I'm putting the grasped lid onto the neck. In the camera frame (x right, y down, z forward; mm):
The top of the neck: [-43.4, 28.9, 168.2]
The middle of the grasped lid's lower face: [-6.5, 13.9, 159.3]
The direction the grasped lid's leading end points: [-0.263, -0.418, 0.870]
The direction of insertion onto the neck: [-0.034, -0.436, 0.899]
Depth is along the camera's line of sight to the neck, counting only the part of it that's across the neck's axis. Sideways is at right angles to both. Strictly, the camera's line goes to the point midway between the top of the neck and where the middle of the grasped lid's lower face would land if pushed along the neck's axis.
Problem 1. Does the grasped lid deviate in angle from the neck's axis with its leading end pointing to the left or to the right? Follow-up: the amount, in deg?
13° left
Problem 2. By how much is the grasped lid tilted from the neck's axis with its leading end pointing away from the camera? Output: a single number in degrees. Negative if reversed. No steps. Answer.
3
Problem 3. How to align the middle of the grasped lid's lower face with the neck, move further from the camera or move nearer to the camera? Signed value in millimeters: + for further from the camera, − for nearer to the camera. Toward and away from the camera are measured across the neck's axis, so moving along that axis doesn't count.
25.0
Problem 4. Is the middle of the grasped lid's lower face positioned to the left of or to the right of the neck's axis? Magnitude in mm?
32.1 mm right
